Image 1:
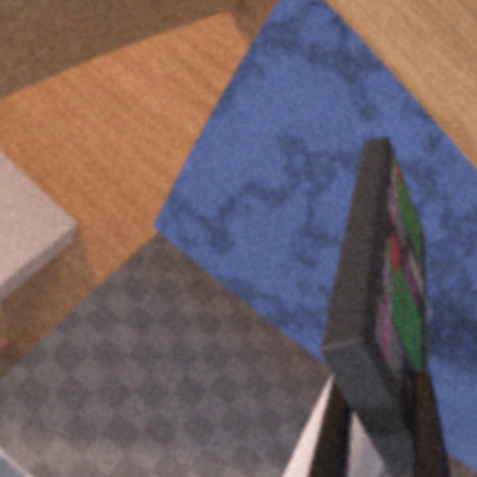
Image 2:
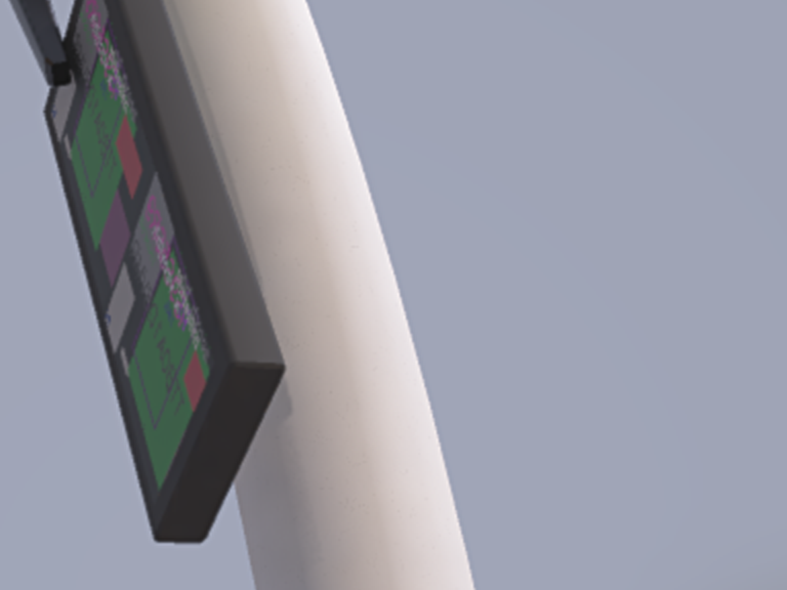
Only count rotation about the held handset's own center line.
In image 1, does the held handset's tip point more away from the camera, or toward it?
Away

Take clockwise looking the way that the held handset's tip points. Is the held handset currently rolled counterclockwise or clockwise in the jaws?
Counterclockwise
